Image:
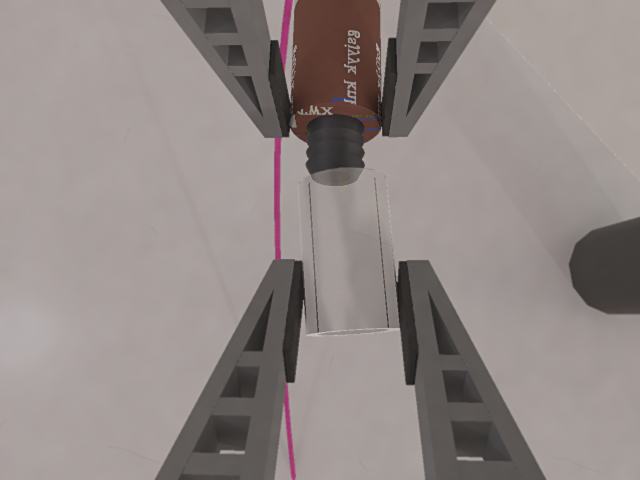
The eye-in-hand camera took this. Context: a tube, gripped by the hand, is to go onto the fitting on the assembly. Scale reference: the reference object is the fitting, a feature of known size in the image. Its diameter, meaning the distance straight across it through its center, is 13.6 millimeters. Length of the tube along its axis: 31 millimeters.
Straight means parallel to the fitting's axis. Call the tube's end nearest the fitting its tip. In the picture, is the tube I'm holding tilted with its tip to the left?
Yes

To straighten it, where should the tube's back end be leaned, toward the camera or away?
It should be leaned toward the camera.

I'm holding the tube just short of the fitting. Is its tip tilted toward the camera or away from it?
Toward the camera.

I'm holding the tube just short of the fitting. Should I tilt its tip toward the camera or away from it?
Away from the camera.

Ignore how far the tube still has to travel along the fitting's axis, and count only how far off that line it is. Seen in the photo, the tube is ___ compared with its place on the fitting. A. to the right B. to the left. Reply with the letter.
A

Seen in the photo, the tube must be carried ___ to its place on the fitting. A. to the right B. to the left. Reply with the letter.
B

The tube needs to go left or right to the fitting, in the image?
Left

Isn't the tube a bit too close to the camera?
Yes
